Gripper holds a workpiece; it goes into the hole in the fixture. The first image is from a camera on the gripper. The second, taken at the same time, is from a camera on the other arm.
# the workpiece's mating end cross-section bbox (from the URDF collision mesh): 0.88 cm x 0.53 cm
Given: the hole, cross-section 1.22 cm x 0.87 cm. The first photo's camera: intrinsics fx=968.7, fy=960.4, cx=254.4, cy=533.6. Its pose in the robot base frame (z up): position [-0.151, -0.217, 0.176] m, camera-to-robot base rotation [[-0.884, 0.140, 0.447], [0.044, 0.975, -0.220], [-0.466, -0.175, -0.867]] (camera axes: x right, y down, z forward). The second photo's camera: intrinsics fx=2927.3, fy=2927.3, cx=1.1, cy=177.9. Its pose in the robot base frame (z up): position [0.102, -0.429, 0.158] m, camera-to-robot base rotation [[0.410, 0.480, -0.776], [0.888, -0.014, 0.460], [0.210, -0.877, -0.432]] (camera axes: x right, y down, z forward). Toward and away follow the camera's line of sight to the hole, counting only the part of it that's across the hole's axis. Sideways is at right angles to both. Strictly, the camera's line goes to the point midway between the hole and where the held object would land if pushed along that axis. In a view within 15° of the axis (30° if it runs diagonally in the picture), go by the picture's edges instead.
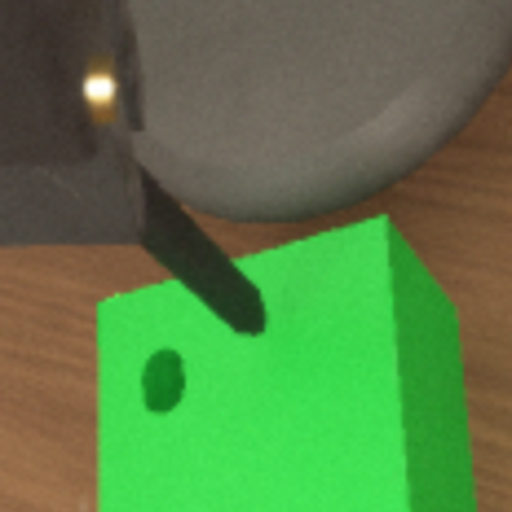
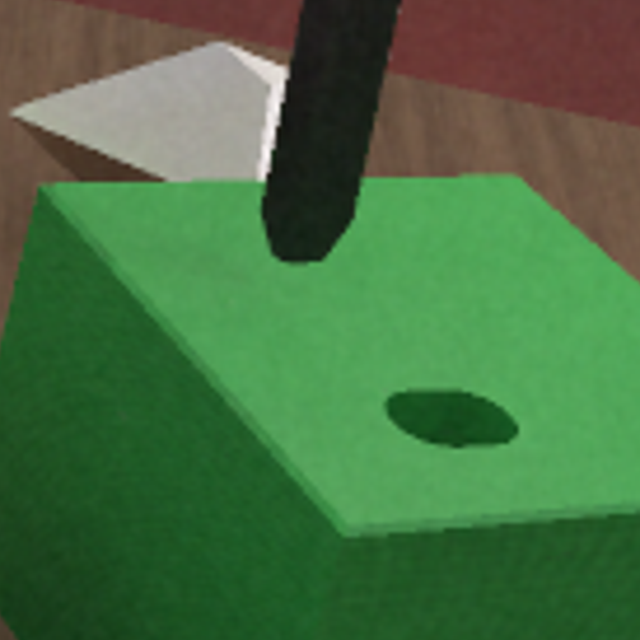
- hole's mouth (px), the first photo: (163, 381)
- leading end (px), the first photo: (257, 321)
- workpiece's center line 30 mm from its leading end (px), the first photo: (161, 226)
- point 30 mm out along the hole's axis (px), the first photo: (51, 318)
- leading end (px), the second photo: (298, 254)
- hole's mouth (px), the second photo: (451, 417)
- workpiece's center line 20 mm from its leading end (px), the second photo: (341, 49)
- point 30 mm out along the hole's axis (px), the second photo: (554, 102)
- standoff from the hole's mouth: 4.0 mm
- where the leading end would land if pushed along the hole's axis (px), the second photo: (287, 293)
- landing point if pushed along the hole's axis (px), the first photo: (268, 329)

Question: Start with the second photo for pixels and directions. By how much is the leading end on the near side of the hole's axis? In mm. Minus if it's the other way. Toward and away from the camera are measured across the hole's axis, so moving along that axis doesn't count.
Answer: -13.4

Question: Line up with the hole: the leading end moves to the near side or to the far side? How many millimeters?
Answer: near side, 13.4 mm

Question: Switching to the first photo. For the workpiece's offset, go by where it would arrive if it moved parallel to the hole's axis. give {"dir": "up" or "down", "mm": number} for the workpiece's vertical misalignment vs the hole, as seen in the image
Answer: {"dir": "up", "mm": 17.1}

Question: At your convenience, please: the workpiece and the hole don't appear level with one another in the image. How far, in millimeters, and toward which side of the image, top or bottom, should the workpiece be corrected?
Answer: Toward the bottom, 17.1 mm
